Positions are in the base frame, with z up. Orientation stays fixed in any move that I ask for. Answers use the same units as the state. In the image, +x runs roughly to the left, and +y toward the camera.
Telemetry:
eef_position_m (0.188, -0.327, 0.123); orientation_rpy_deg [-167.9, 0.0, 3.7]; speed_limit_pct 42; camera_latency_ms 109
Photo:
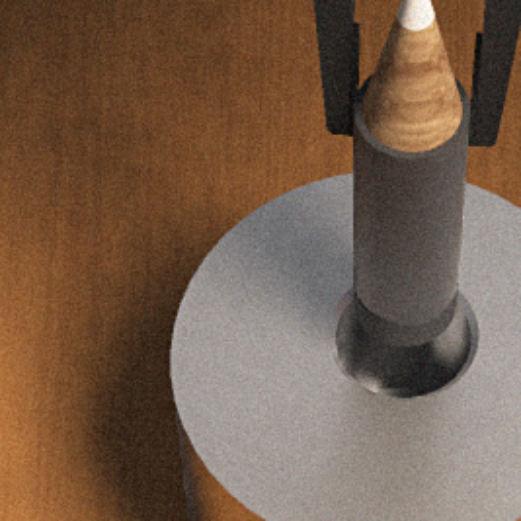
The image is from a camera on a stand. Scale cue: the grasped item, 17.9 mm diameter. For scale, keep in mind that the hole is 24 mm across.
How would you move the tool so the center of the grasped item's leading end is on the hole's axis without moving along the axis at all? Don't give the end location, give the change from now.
(0.000, 0.000, 0.000)

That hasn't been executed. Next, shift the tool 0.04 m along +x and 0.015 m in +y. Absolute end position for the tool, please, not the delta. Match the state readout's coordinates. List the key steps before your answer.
Now at (0.188, -0.327, 0.123)
Move by (0.040, 0.015, 0.000)
x: 0.188 + 0.040 = 0.228
y: -0.327 + 0.015 = -0.312
z: 0.123 + 0.000 = 0.123
Final answer: (0.228, -0.312, 0.123)
